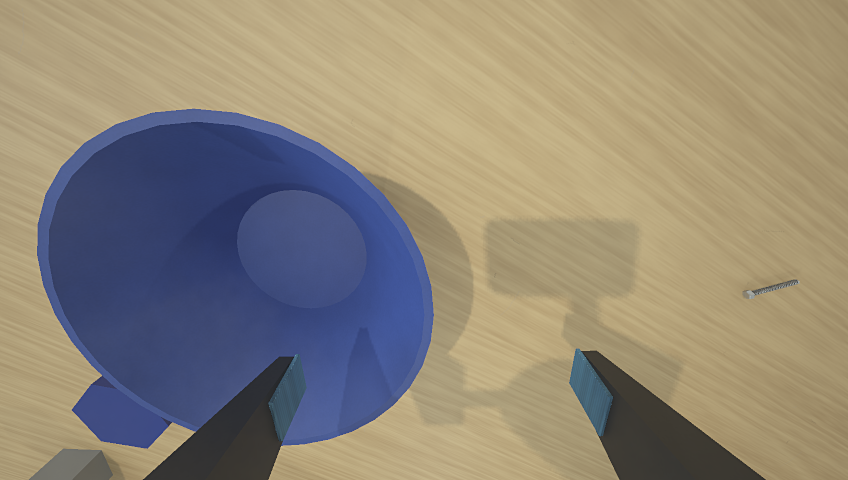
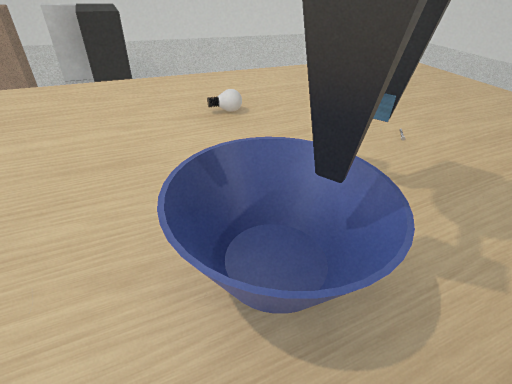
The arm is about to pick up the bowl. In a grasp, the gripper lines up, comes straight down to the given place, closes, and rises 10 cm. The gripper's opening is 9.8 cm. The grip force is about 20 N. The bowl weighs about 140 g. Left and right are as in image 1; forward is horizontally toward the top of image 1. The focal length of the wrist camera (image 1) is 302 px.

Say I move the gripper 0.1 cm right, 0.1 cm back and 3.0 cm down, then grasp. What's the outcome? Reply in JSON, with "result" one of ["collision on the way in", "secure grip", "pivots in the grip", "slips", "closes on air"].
{"result": "pivots in the grip"}
